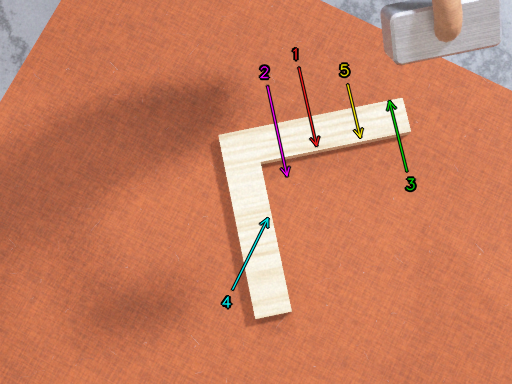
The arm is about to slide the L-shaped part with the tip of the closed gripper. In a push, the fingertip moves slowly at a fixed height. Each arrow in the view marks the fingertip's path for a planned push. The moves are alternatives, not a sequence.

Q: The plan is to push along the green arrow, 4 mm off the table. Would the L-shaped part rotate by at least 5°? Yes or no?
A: Yes

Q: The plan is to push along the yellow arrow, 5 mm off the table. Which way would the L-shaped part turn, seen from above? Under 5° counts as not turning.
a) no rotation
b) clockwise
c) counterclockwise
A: b

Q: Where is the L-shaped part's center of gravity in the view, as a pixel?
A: [289, 180]

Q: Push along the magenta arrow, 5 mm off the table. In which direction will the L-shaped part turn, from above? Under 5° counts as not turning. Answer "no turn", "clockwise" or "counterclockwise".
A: no turn
